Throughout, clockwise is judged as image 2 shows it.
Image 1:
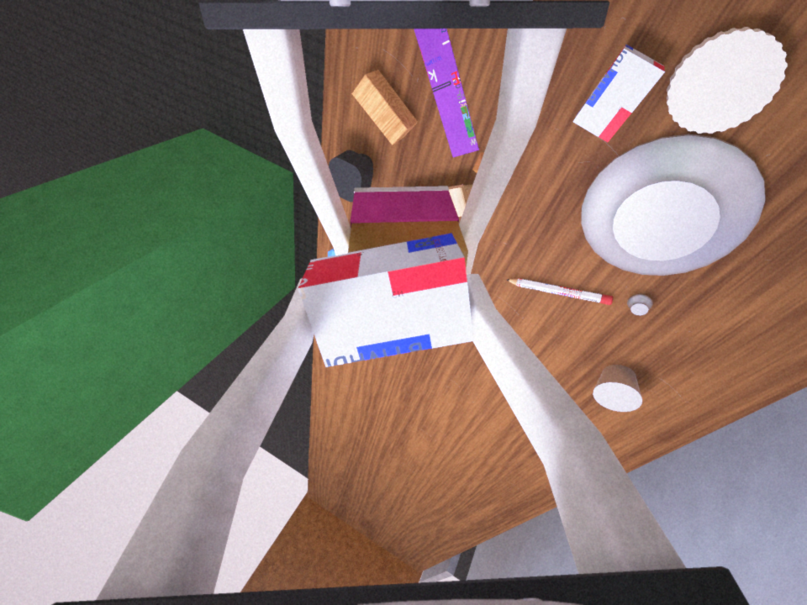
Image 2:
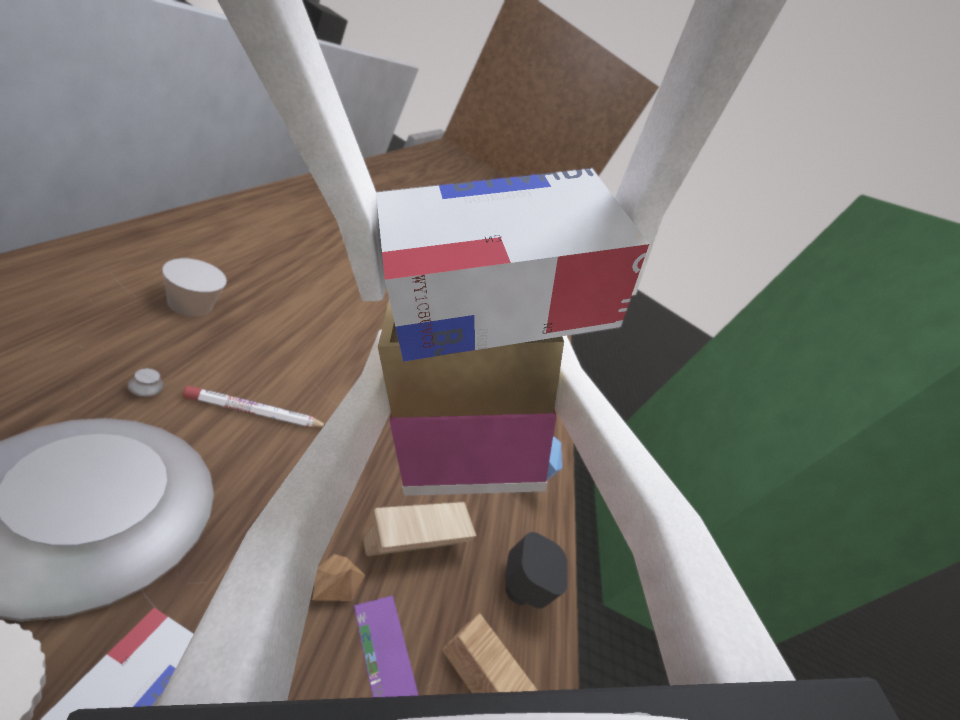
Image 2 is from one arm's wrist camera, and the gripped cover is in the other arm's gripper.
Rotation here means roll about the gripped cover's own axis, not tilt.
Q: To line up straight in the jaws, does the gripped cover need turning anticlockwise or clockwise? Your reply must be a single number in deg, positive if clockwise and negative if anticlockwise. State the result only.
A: +10
